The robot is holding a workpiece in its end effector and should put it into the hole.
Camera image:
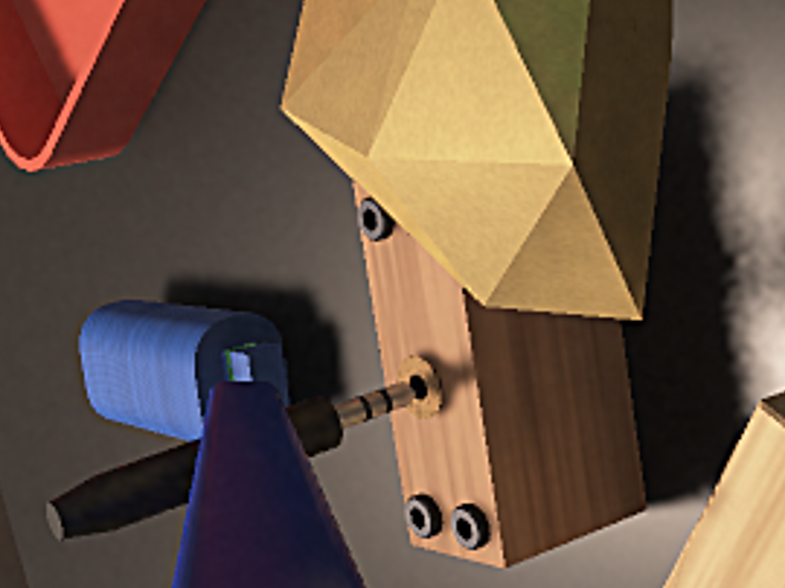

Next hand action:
Swing the workpiece's tail end 2° toward the top of the picture and 5° to the near side, pivoting on its tip. Shift the workpiece 1.0 mm to the far side. Then push it straight in.
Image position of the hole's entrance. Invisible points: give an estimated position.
(418, 387)
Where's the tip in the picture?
(408, 391)
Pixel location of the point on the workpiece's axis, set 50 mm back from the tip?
(91, 507)
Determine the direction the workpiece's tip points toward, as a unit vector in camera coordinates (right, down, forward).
[0.87, -0.26, 0.42]
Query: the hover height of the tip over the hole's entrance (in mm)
2.6 mm
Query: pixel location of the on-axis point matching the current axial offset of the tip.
(404, 392)
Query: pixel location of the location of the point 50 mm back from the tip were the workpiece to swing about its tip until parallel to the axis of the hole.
(98, 489)
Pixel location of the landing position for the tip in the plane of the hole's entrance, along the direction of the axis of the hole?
(423, 387)
